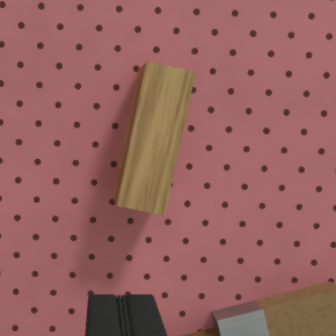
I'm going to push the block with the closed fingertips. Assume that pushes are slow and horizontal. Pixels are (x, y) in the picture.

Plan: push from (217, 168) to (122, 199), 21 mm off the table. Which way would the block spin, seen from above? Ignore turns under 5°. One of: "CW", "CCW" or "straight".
CW

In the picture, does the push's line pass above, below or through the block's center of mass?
Below it

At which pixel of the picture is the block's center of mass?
(150, 138)

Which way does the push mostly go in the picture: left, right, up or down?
left
